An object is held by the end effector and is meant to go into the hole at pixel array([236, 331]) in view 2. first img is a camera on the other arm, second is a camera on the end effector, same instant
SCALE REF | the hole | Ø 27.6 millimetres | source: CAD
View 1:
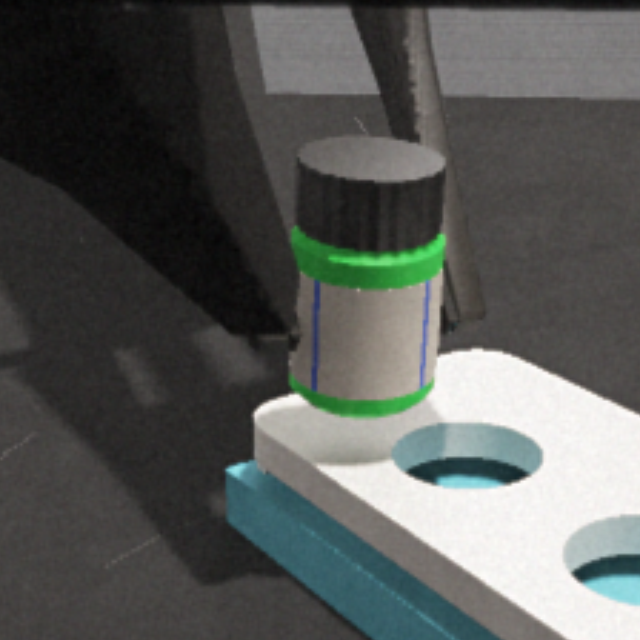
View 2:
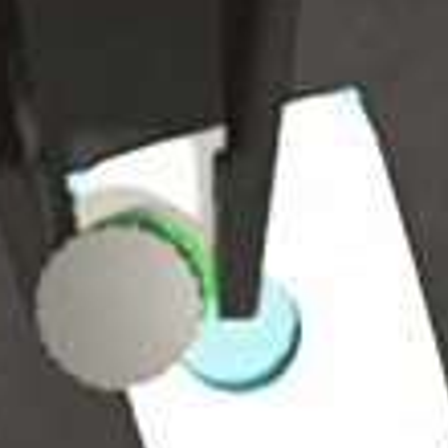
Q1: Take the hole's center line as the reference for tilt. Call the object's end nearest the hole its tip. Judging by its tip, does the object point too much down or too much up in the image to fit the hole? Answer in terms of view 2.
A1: up
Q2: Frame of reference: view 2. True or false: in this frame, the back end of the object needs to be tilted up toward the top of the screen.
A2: True
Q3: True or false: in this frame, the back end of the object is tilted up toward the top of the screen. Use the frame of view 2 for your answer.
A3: False
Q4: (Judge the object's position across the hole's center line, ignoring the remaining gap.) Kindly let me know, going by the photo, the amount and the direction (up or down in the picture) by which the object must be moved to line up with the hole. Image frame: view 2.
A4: Down, 12 mm
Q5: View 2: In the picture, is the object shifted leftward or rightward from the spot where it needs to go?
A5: It's shifted leftward.
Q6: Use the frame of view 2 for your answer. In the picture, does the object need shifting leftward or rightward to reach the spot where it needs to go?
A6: It needs shifting rightward.
